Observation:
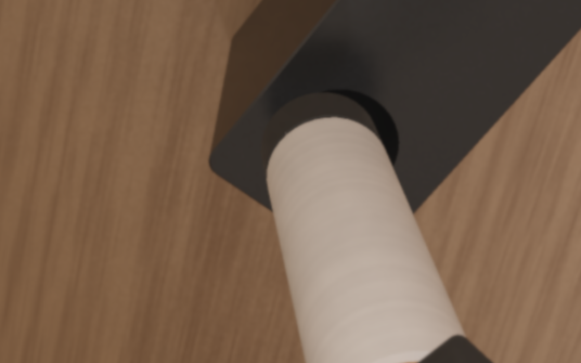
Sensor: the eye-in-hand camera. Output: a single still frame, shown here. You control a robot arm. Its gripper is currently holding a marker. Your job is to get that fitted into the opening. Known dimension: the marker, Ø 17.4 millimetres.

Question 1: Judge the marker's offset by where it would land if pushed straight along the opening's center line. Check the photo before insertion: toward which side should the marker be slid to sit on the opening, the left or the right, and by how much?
The right, 3 mm
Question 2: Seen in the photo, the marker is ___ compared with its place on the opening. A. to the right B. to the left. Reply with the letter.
B
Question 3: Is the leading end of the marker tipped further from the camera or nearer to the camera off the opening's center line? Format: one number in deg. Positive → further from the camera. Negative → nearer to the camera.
0
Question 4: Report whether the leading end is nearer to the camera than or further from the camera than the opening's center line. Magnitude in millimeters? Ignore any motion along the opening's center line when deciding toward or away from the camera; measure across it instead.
Nearer, 4 mm
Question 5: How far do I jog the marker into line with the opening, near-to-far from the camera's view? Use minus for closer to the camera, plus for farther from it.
+4 mm
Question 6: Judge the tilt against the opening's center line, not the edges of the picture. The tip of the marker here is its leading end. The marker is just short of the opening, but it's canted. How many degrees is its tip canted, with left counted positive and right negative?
+8°
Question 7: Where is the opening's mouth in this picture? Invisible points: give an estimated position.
[339, 144]
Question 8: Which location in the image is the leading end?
[318, 143]
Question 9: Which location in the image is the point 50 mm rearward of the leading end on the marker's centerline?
[379, 333]
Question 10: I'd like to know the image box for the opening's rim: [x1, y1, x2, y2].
[279, 89, 399, 197]
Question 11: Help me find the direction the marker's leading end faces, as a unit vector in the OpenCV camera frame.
[-0.18, -0.40, 0.90]
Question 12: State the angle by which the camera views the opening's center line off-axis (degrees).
25 degrees
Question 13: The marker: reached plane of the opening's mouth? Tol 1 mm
No
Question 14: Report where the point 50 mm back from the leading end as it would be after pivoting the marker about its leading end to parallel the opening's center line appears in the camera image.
[318, 334]
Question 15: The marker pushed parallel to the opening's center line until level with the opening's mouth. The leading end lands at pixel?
[318, 124]
